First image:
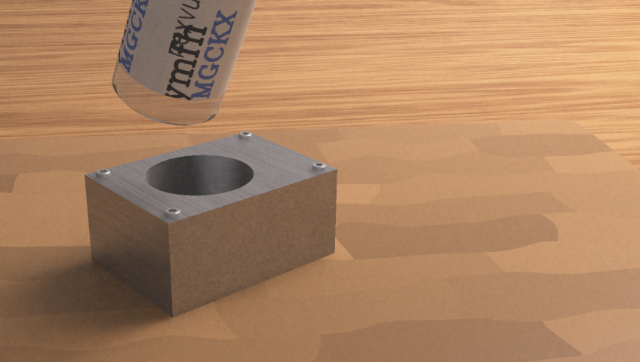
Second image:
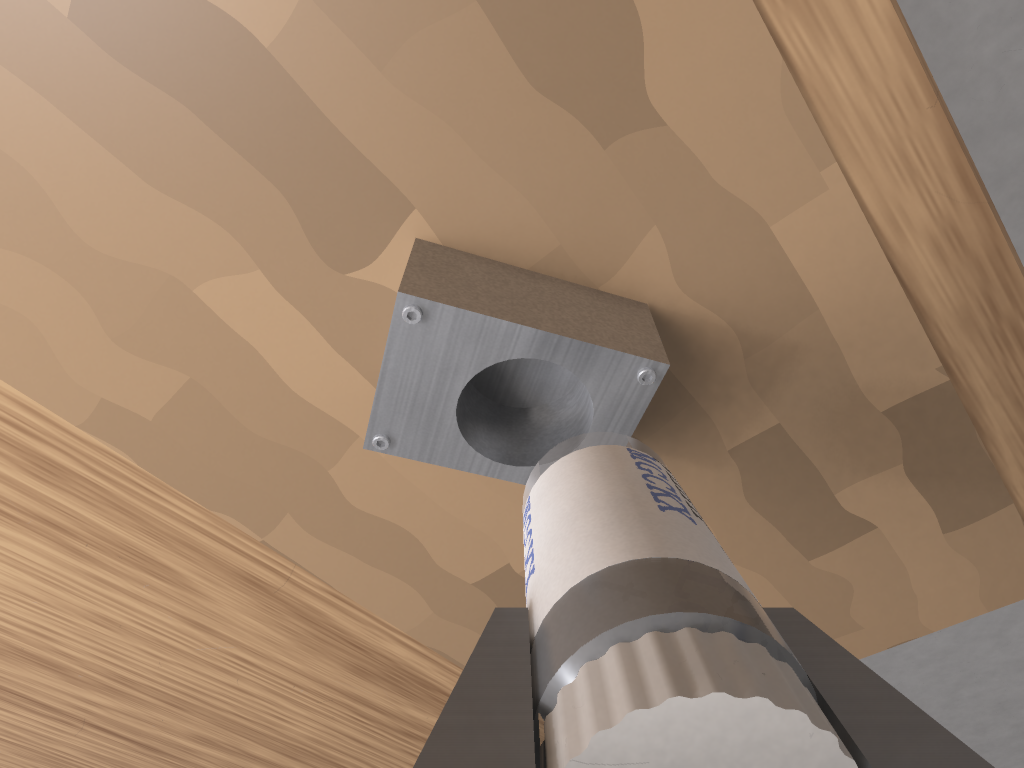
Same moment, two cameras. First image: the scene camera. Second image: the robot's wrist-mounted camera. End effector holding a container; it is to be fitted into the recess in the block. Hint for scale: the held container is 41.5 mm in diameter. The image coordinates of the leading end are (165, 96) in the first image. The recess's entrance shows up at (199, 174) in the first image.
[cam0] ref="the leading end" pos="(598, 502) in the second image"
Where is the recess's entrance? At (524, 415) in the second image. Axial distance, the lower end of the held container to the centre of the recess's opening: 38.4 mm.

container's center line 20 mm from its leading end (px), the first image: (179, 51)
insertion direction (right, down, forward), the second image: [0.00, -0.58, 0.82]
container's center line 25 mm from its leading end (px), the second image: (613, 546)
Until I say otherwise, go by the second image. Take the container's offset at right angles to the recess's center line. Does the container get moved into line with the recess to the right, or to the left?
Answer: left
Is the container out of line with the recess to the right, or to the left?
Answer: right
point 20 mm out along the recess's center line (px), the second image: (525, 457)
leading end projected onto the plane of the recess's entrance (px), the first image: (170, 189)
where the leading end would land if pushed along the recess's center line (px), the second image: (585, 414)
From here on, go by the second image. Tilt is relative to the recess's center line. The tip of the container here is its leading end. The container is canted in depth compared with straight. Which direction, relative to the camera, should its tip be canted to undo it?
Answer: Toward the camera
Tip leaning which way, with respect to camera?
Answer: Away from the camera.
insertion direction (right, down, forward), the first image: [-0.02, 0.92, 0.38]
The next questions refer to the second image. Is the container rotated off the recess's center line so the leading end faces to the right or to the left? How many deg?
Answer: 2° left
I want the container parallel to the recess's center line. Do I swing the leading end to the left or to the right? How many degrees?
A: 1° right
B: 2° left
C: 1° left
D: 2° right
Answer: D
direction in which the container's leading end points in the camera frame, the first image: [-0.34, 0.78, 0.53]
